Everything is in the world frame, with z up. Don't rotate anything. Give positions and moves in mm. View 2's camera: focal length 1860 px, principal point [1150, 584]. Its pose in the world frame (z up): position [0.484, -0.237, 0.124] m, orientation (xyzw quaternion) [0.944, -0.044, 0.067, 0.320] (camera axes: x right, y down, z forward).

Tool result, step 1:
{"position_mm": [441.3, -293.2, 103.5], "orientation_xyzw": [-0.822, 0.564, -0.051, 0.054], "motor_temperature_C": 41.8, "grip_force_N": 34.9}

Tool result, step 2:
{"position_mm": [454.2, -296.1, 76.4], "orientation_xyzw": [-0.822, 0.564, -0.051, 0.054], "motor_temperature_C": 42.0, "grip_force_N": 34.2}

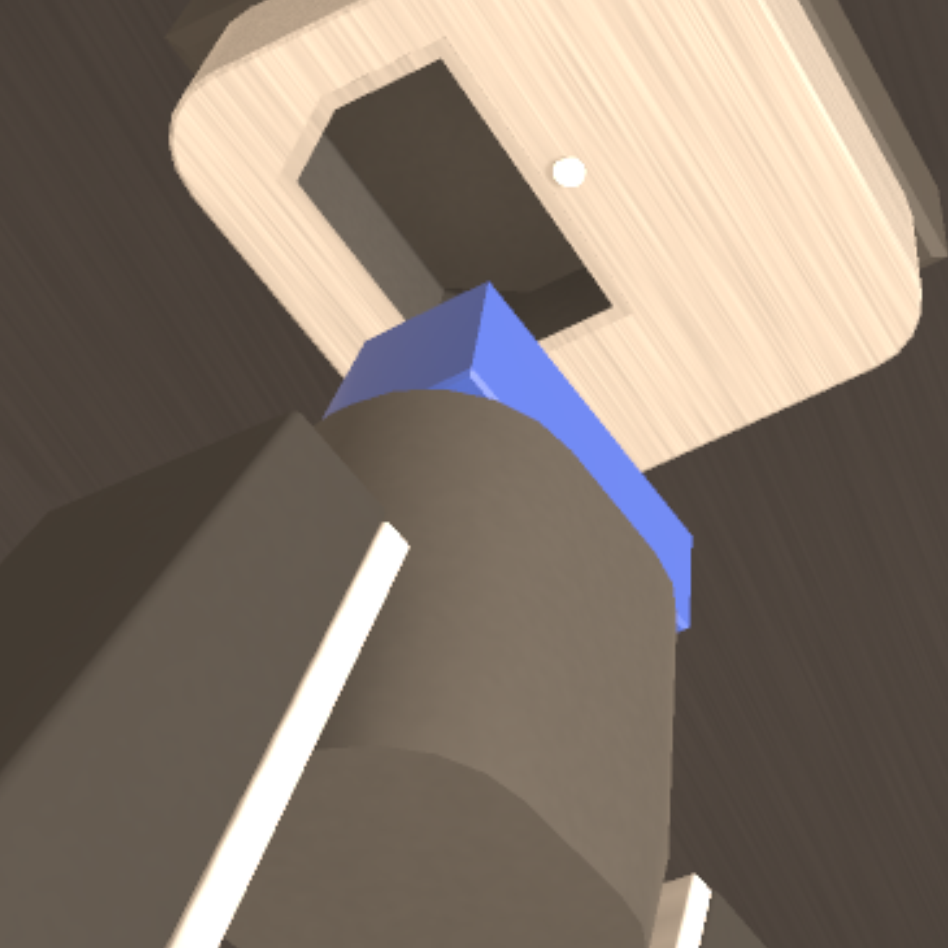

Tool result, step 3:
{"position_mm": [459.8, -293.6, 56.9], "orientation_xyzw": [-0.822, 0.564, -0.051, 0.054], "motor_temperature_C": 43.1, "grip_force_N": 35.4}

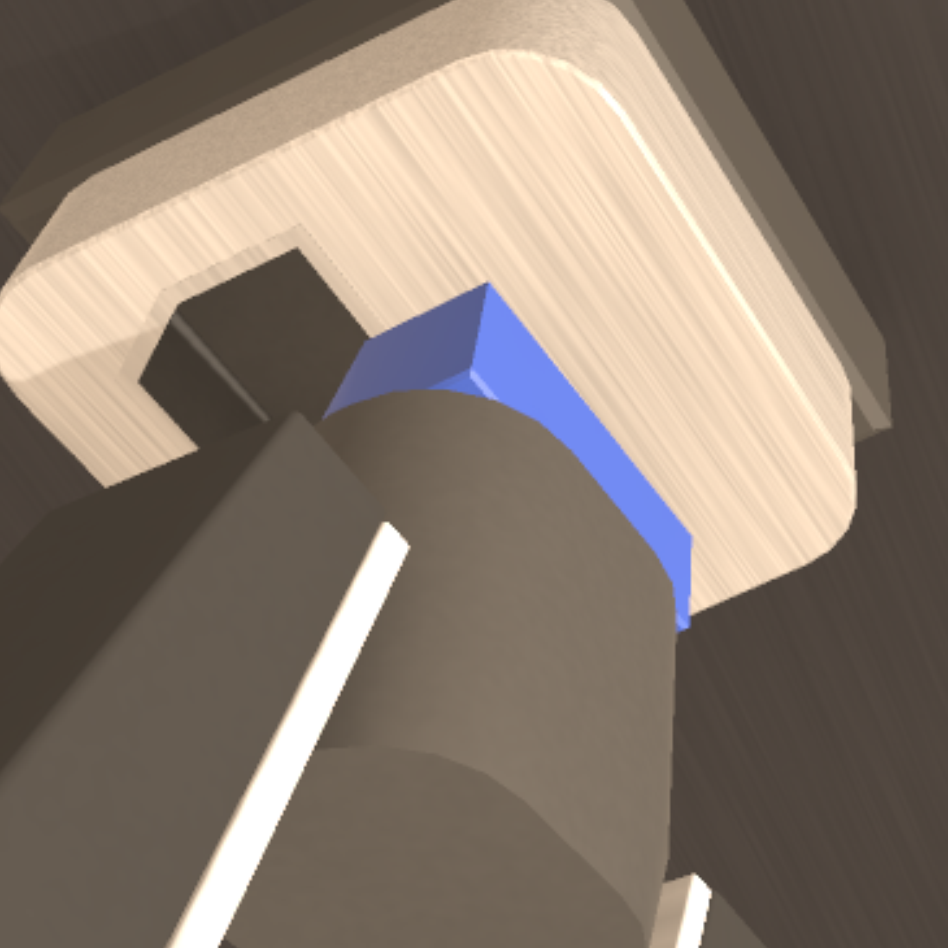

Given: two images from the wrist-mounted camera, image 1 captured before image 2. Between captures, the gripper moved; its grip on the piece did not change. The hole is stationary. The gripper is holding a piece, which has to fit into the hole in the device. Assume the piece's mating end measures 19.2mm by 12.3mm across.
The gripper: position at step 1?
[441.3, -293.2, 103.5]

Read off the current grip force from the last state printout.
35.4 N

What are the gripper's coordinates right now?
[459.8, -293.6, 56.9]

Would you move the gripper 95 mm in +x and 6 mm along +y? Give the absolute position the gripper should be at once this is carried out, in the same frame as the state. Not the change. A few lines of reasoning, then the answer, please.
Now at [459.8, -293.6, 56.9]
Move by [95.0, 6.0, 0.0]
x: 459.8 + 95.0 = 554.8
y: -293.6 + 6.0 = -287.6
z: 56.9 + 0.0 = 56.9
Final answer: [554.8, -287.6, 56.9]
